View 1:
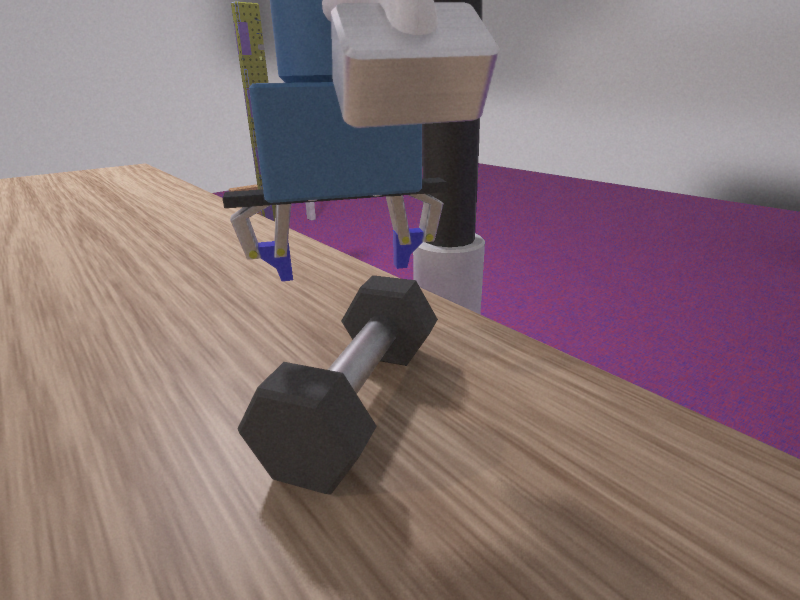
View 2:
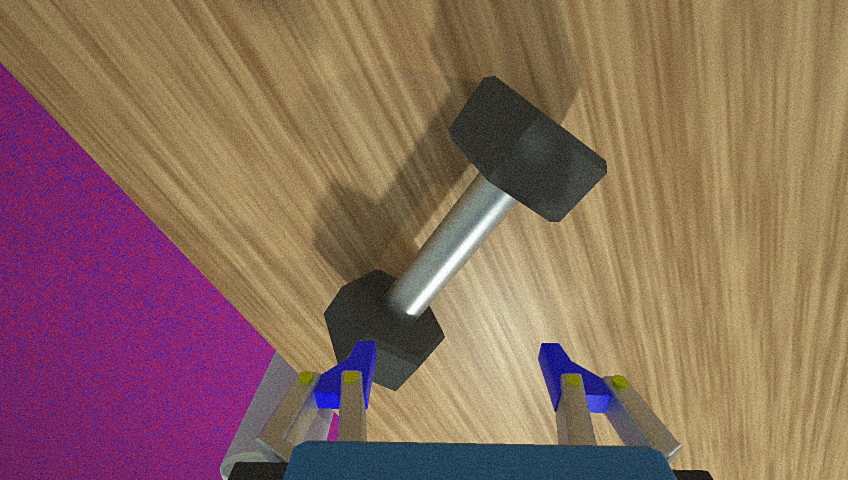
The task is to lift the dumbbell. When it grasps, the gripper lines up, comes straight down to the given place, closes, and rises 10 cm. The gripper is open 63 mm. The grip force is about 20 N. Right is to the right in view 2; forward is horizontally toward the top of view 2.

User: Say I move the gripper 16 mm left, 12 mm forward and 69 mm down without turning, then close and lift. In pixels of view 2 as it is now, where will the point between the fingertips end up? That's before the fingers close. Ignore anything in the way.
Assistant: (419, 234)

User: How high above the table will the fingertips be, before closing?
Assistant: 27 mm

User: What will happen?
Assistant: A finger hits the dumbbell on the way in.

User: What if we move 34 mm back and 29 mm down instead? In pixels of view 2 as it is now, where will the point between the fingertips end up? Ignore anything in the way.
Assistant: (450, 353)

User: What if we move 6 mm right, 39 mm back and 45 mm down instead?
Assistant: (460, 336)

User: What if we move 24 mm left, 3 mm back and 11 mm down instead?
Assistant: (397, 334)

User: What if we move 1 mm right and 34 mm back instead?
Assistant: (456, 405)
